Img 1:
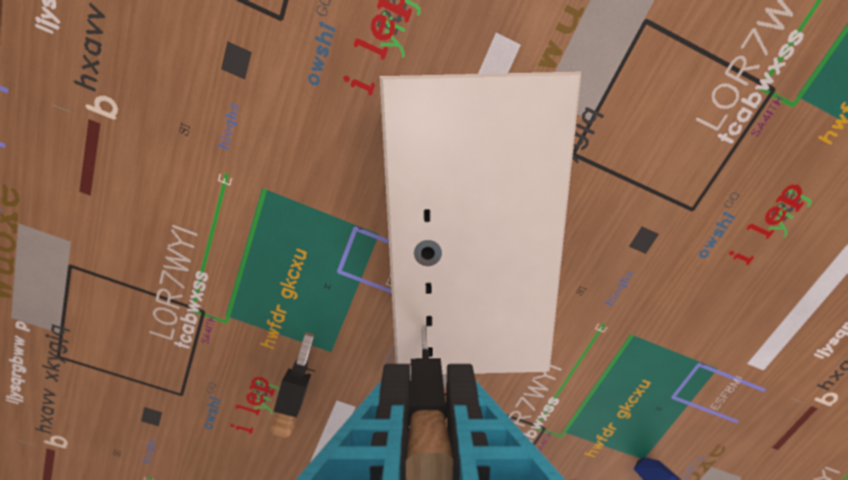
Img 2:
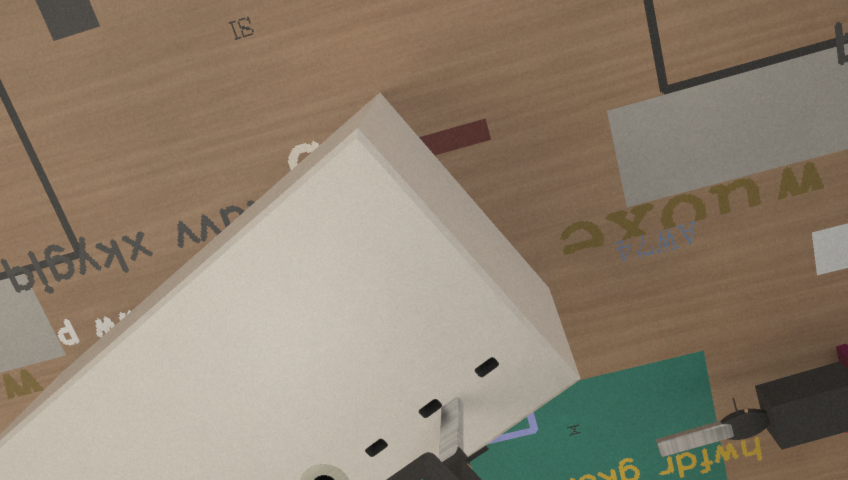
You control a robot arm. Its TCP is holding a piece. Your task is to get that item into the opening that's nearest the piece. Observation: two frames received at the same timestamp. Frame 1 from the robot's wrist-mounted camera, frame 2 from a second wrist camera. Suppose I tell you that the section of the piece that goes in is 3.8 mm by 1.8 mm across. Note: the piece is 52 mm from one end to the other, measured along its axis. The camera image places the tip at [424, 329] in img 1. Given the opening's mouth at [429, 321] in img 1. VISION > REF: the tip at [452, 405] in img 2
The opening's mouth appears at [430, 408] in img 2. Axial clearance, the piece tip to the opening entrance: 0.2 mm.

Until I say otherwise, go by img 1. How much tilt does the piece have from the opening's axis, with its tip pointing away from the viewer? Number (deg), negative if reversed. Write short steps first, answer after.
Tip at [424, 329]
50 mm back along its center line: [429, 464]
If it were straight, that would be at [426, 467]
The difference has a component of 3.5 px toward the viewer
At about 3.74 px/mm, that's 3.5 / 3.74 = 0.9 mm
Its tail end leans asin(0.9 / 50) = 1° that way, so its tip points away from the viewer
=> 1

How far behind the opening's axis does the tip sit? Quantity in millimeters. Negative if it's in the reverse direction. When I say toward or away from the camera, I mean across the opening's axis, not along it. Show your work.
Img 1: tip at [424, 329], opening at [429, 321]
Img 2: tip at [452, 405], opening at [430, 408]
Let g be the gap along the axis, d the offset away from img 1's camera, and s the offset to the right in img 1
s ≈ -1.8 mm
In img 1 it looks 2.8 mm out along the axis: 0.52 g + 0.86 d + 0.01 s = 2.8
In img 2 it looks -0.6 mm out along the axis: 0.54 g - 0.57 d - 0.62 s = -0.6
Solving: g = 0.2 mm, d = 3.2 mm
=> 3.2

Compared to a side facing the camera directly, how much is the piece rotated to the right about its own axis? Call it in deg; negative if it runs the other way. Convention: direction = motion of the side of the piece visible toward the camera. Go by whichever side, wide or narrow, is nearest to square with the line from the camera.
2

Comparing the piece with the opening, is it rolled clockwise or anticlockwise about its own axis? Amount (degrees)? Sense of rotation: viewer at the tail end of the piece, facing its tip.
Clockwise, 1 degree

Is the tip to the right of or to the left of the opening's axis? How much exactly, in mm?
Left, 1.8 mm
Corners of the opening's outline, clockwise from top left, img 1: [425, 315], [432, 315], [432, 326], [426, 326]
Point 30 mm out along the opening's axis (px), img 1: [432, 384]
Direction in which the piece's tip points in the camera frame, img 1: [-0.02, -0.30, 0.95]
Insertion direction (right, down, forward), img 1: [-0.01, -0.32, 0.95]
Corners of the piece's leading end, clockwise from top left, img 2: [439, 408], [457, 395], [464, 403], [446, 415]
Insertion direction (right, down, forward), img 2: [0.02, -0.33, 0.94]
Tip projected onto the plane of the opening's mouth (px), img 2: [452, 405]
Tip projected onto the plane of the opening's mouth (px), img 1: [424, 329]
